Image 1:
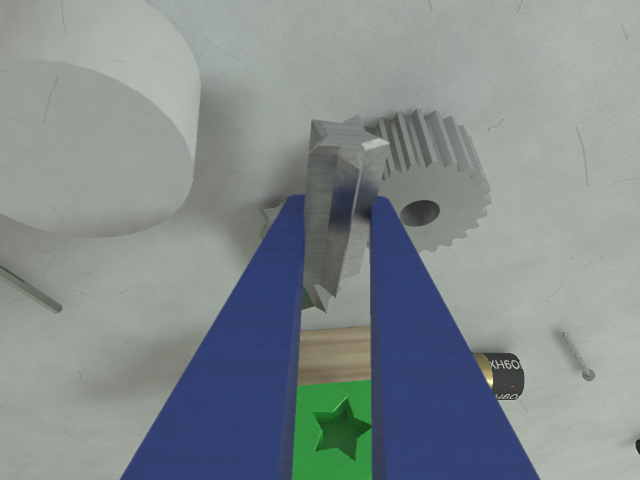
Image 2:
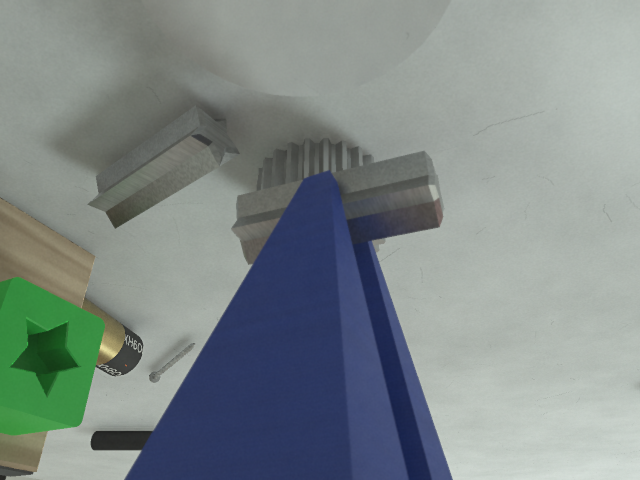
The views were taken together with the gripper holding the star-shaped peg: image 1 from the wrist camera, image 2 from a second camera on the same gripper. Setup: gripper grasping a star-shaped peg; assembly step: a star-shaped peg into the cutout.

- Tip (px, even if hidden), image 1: (325, 272)
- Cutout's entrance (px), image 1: (340, 428)
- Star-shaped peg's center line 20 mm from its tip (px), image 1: (333, 221)
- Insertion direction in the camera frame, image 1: [0.01, 0.63, 0.78]
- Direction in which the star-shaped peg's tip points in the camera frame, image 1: [-0.08, 0.63, 0.77]
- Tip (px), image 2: (243, 231)
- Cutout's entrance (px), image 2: (47, 353)
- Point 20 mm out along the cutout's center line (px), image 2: (105, 340)
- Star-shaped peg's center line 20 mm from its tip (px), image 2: (324, 213)
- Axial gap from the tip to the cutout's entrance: 6.01 cm
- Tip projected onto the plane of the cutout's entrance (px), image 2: (58, 283)
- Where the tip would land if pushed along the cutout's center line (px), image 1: (325, 373)
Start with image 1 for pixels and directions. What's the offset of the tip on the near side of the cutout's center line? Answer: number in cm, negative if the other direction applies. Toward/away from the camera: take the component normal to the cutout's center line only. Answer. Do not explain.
-1.85
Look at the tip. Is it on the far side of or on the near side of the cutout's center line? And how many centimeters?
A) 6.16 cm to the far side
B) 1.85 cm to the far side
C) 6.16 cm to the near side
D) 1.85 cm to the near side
B
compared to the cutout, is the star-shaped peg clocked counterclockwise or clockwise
clockwise
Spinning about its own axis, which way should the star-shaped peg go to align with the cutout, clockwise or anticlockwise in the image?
It should go anticlockwise.
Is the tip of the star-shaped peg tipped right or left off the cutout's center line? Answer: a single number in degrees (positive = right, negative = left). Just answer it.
-5
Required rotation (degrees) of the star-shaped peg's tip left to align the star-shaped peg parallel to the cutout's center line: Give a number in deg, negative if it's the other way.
-5
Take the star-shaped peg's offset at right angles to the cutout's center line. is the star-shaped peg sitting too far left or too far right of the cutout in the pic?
too far left
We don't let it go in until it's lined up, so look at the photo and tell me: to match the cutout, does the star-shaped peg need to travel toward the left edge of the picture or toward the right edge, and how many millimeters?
Toward the right edge, 5.4 mm
